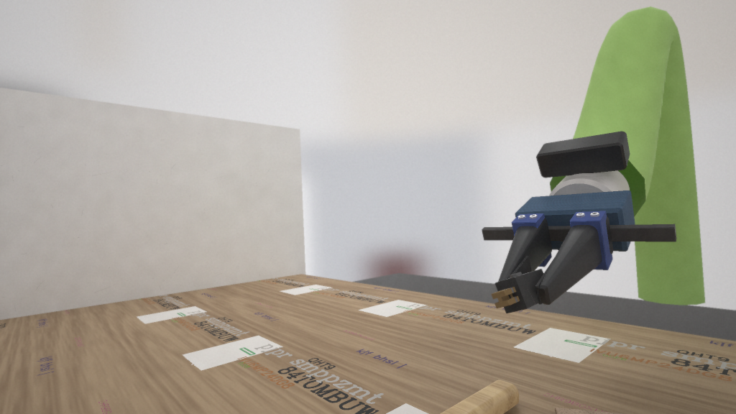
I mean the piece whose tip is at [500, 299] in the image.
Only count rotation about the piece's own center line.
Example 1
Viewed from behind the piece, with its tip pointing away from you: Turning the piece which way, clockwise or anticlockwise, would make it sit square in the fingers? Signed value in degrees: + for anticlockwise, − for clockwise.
20
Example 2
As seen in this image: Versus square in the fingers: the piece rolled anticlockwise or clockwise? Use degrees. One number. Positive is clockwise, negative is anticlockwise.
-20
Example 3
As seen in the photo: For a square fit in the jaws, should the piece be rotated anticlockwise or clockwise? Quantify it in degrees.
clockwise, 20°
